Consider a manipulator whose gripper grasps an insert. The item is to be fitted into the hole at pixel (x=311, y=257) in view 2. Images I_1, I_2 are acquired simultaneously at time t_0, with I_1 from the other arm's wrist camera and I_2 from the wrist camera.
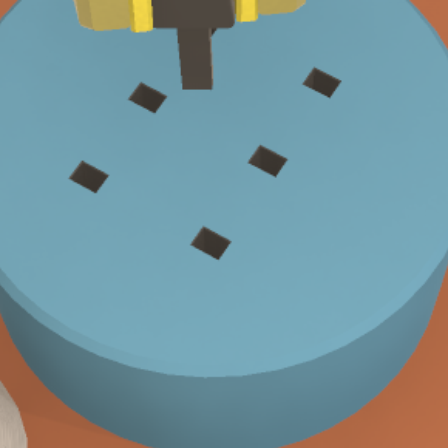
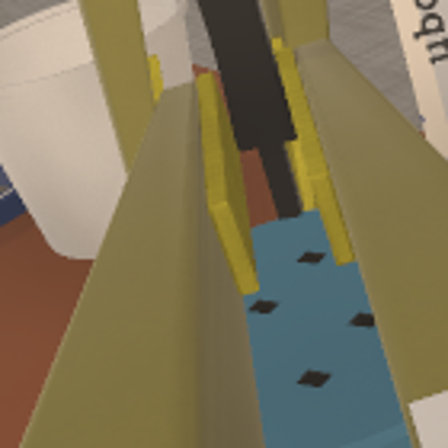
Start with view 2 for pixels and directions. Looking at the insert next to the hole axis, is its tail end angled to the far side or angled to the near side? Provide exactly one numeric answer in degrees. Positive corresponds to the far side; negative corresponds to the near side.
-1

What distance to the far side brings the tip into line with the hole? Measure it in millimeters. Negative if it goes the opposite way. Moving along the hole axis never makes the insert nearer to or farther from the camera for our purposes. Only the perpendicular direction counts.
13.5

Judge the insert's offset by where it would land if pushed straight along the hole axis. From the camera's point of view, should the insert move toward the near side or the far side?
Toward the far side.

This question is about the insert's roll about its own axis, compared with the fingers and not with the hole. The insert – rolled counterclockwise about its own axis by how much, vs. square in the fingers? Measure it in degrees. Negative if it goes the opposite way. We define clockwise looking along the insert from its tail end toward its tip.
-9

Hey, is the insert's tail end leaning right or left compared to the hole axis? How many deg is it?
1 deg right

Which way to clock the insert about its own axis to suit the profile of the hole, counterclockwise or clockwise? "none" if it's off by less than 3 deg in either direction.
clockwise

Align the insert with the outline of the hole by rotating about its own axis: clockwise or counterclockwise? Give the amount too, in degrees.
30 deg clockwise
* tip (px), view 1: (197, 81)
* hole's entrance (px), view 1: (210, 243)
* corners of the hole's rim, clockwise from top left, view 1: (203, 227), (229, 241), (218, 258), (191, 244)
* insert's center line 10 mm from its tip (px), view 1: (193, 27)
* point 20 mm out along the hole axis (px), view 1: (206, 158)
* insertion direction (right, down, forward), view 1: [-0.01, 0.34, 0.94]
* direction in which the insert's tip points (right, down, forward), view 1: [0.01, 0.35, 0.94]
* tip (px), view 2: (291, 214)
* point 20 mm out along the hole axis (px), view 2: (279, 153)
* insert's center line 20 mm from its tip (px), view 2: (256, 96)
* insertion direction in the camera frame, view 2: [0.30, 0.92, 0.23]
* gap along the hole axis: 15.8 mm
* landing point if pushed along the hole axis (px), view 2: (317, 299)
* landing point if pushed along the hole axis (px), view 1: (201, 152)
